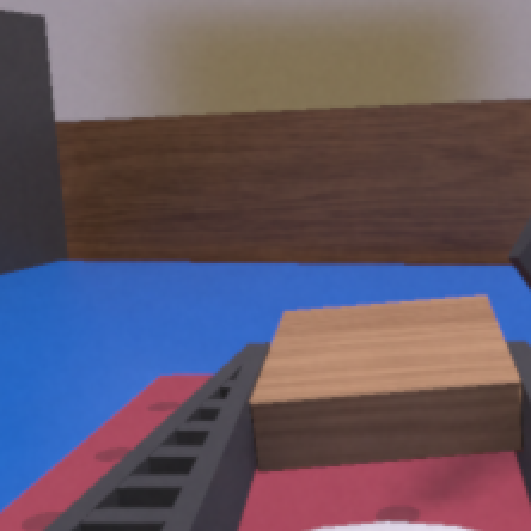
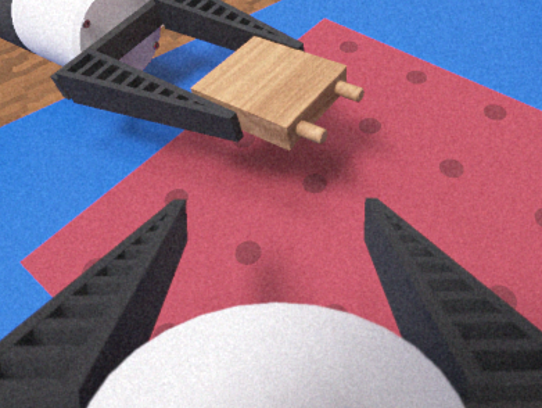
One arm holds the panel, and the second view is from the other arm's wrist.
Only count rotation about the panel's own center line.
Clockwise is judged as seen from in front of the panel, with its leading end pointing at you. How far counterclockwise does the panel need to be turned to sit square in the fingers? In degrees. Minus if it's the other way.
5
